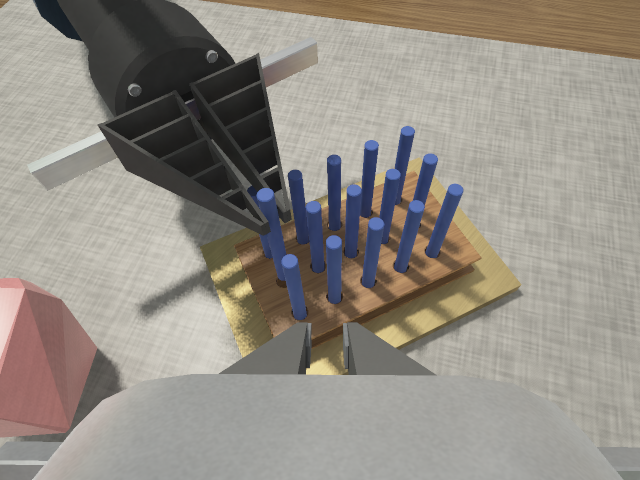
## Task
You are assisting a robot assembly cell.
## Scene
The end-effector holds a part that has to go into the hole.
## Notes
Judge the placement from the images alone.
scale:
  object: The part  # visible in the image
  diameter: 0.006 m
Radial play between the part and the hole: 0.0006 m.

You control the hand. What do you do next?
It's lined up and straight, so slide it straight in.

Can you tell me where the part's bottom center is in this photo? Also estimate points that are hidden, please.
[284, 275]

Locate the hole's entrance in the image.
[284, 280]

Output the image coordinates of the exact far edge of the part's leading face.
[282, 269]

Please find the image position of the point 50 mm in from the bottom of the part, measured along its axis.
[270, 214]

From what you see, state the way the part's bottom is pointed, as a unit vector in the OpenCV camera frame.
[0.03, 0.51, 0.86]

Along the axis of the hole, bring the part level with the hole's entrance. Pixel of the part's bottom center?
[285, 281]

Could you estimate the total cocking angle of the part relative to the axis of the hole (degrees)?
0°
